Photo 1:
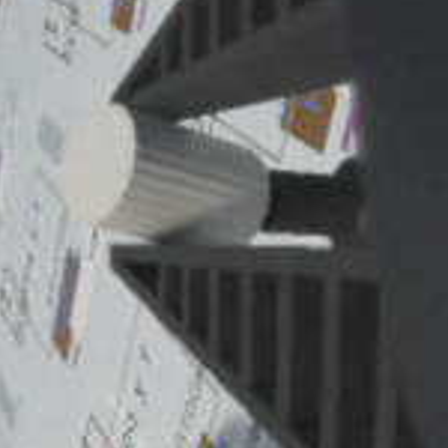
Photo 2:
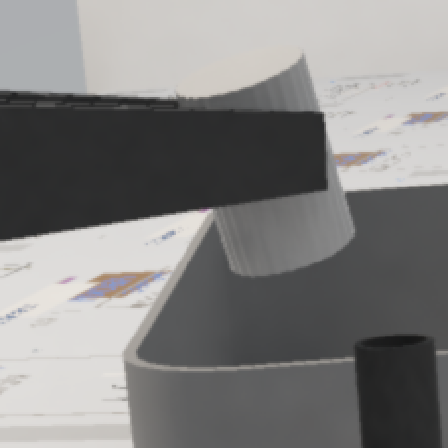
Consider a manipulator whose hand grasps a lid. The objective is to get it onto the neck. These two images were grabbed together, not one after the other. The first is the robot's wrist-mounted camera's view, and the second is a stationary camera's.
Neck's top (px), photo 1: (264, 201)
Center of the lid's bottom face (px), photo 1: (229, 201)
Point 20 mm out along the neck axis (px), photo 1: (160, 194)
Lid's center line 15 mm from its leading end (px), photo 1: (155, 180)
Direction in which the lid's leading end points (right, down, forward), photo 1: [0.81, 0.20, 0.54]
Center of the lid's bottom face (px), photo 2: (292, 248)
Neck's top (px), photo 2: (394, 341)
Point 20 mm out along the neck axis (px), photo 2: (383, 196)
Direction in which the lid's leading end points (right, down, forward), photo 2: [0.28, 0.83, 0.48]
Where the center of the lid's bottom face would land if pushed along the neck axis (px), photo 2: (301, 349)
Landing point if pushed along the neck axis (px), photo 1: (304, 206)
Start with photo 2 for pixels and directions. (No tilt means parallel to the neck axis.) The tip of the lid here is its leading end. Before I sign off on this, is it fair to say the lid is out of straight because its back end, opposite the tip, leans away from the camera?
No
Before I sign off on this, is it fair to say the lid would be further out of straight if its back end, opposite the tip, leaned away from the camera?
No
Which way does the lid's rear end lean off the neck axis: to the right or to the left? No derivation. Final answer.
Left
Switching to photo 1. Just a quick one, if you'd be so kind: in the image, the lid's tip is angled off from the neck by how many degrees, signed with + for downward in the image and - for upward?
+9°
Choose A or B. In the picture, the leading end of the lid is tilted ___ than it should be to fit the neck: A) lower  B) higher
A
